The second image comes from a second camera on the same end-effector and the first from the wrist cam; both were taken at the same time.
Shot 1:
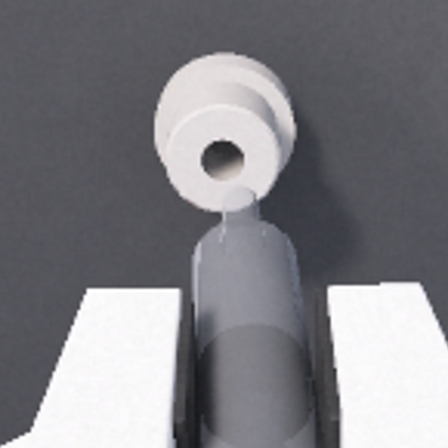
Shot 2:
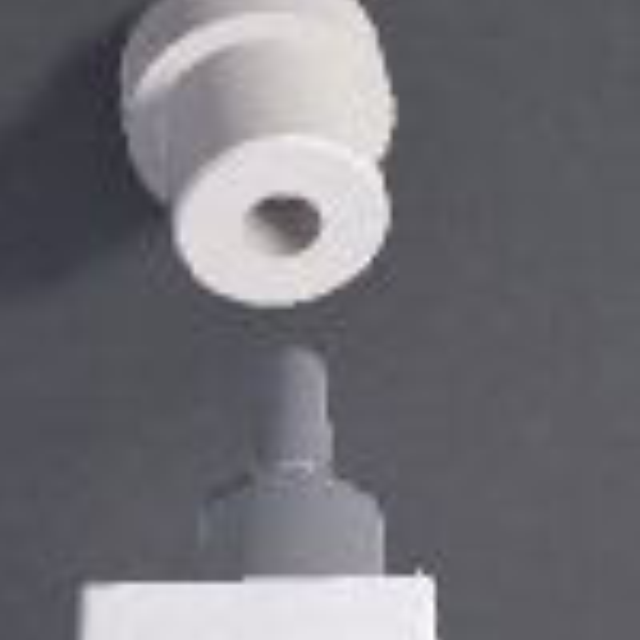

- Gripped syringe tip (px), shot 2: (293, 370)
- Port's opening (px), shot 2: (281, 226)
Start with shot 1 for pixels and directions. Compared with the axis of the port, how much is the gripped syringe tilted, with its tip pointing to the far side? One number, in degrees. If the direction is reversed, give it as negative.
-8.2
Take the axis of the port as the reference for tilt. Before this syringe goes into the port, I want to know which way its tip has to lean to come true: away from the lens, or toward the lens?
Away from the lens
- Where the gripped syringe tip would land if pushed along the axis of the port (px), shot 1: (240, 166)
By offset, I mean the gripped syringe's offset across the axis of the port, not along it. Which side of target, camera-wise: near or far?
Far.
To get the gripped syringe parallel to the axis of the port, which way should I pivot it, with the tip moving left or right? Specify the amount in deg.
2.4 degrees right
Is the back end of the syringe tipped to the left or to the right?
right
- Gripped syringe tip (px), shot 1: (240, 200)
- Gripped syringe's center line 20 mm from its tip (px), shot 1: (247, 303)
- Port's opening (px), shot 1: (222, 160)
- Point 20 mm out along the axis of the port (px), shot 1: (219, 225)
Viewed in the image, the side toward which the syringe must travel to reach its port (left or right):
Left
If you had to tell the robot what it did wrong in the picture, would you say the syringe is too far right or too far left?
I'd say it's too far right.
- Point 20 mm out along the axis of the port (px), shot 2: (328, 452)
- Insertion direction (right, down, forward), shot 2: [-0.19, -0.48, 0.86]
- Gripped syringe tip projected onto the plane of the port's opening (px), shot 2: (270, 253)
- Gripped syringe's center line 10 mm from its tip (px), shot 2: (291, 495)
